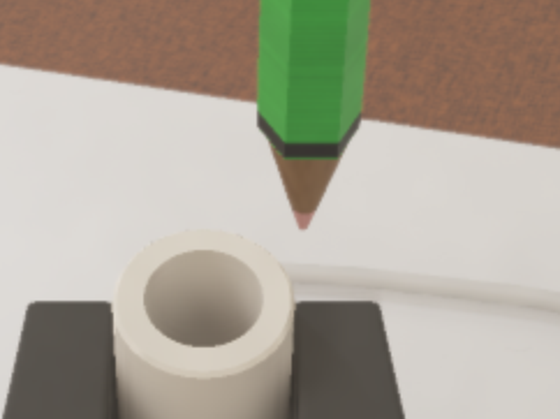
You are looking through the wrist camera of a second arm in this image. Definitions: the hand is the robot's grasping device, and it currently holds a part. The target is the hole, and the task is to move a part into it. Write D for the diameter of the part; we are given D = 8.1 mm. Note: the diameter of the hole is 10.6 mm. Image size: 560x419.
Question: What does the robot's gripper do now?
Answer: Move the part 8.3 mm left and 1.3 mm to the far side. Then guide it straight in.

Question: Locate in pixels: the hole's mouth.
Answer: (203, 297)

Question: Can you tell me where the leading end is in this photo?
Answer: (302, 226)

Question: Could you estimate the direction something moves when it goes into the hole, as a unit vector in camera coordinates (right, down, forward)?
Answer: [0.00, 0.82, 0.57]

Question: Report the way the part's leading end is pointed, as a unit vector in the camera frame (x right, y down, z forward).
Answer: [0.00, 0.82, 0.57]

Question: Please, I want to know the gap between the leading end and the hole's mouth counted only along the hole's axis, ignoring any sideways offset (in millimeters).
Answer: 11.0

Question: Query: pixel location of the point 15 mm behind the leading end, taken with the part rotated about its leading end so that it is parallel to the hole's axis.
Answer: (310, 94)

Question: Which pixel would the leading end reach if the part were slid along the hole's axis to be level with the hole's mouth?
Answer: (298, 312)

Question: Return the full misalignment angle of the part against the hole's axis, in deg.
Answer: 0
